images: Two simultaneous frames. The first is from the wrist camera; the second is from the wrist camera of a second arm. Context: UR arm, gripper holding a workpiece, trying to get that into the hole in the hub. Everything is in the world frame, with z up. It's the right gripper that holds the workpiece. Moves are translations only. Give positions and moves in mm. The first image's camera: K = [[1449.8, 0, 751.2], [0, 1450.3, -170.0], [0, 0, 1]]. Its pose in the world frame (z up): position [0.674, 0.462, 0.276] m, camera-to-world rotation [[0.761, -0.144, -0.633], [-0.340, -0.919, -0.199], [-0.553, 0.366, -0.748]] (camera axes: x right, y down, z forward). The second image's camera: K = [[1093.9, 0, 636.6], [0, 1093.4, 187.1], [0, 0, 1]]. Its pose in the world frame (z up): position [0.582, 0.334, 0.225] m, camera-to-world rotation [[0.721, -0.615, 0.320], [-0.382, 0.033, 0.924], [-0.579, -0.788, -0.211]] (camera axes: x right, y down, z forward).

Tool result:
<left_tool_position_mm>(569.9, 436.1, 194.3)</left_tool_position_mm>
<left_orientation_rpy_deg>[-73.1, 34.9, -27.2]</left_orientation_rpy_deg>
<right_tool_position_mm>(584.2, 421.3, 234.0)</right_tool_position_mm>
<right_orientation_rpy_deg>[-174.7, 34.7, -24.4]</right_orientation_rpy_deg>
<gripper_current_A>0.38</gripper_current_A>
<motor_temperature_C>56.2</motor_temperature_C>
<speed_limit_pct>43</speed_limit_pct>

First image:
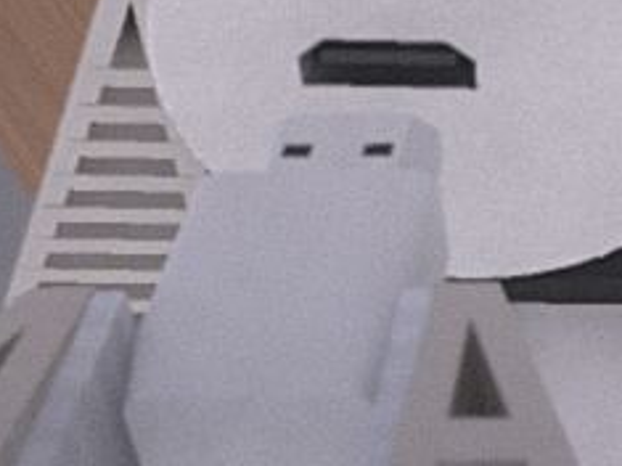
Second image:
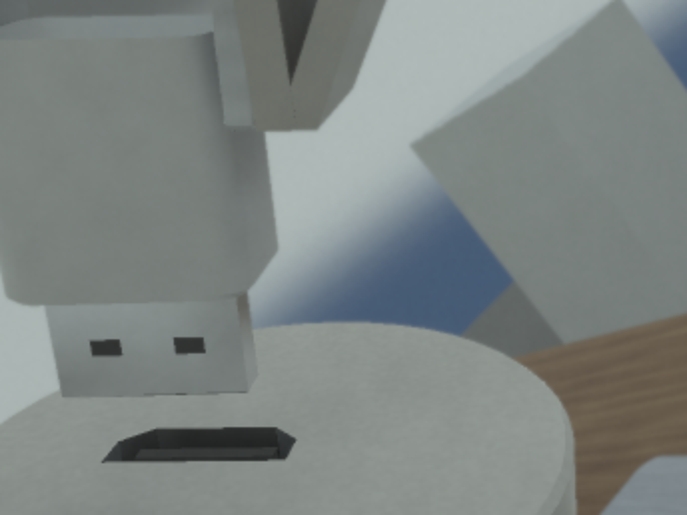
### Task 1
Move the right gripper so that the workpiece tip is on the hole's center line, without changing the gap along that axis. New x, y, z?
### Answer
(586.1, 422.1, 233.2)
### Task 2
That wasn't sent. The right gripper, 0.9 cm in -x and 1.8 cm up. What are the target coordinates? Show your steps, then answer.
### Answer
Now at (584.2, 421.3, 234.0)
Move by (-9.0, 0.0, 18.0)
x: 584.2 - 9.0 = 575.2
y: 421.3 + 0.0 = 421.3
z: 234.0 + 18.0 = 252.0
Answer: (575.2, 421.3, 252.0)
